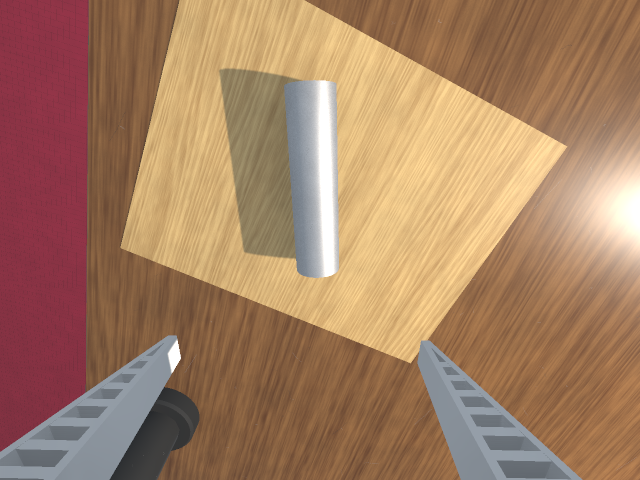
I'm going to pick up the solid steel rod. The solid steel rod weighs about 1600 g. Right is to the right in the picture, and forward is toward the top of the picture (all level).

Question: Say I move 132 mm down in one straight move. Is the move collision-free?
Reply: Yes

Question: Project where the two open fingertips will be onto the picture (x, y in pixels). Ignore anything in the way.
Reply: (250, 244) and (372, 246)

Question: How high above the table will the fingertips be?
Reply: 33 mm

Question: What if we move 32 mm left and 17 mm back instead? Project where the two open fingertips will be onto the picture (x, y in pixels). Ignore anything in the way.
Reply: (117, 376) and (346, 381)

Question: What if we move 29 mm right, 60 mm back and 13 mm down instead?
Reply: (258, 417) and (451, 422)

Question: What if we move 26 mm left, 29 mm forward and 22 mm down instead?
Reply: (137, 267) and (358, 271)

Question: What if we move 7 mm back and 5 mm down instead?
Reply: (186, 351) and (414, 356)

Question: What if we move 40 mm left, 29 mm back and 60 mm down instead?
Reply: (170, 321) and (328, 324)

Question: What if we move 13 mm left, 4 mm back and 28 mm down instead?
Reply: (181, 318) and (379, 321)

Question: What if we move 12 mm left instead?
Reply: (152, 346) and (392, 351)

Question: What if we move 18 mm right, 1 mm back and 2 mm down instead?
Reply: (219, 347) and (456, 351)
